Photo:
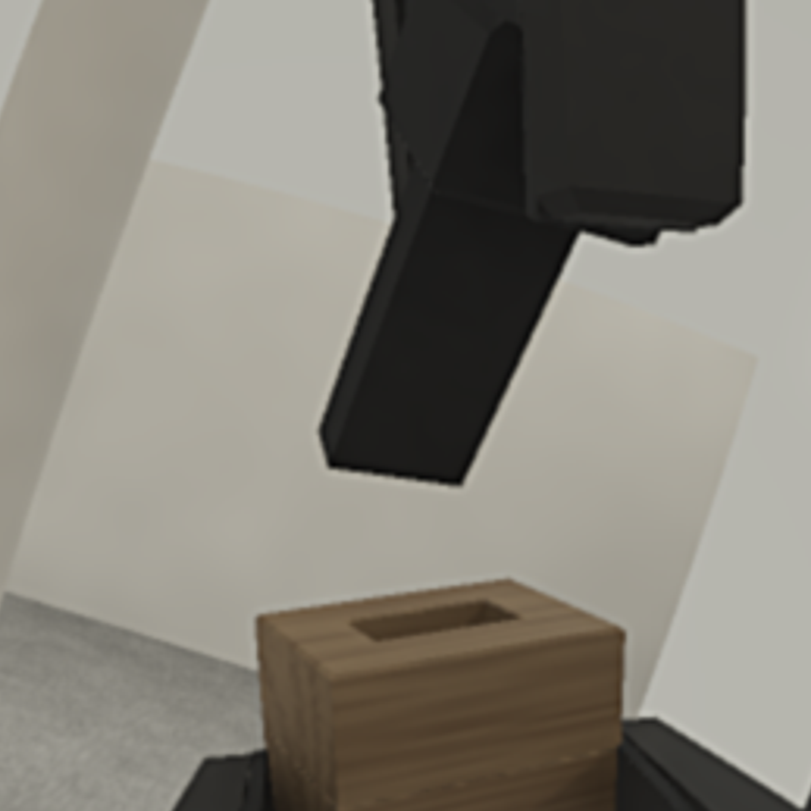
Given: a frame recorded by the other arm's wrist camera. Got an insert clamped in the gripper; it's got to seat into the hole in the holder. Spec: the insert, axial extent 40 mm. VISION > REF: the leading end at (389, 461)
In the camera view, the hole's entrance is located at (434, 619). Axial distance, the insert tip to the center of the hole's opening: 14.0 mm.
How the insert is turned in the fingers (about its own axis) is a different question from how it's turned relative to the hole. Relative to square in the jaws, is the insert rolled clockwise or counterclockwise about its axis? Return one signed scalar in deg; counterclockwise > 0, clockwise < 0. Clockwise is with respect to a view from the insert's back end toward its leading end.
3.1
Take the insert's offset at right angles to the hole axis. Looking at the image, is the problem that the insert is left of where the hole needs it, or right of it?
It's left of it.
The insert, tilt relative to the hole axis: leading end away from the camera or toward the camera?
Away
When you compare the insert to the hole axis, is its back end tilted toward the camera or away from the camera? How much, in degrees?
Toward, 26.7°
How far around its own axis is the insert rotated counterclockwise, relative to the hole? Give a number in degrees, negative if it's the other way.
-7.4
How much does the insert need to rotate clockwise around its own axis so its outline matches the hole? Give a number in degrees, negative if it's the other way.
-7.4
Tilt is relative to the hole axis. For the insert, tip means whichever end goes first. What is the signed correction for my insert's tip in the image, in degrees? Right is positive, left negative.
20.9°
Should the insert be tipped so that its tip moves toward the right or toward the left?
Its tip should move toward the right.
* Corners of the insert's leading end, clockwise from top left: (316, 433), (446, 452), (461, 489), (326, 470)
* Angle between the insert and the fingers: 34.4°
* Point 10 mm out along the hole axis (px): (431, 507)
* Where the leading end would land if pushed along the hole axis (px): (395, 616)
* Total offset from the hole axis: 3.7 mm
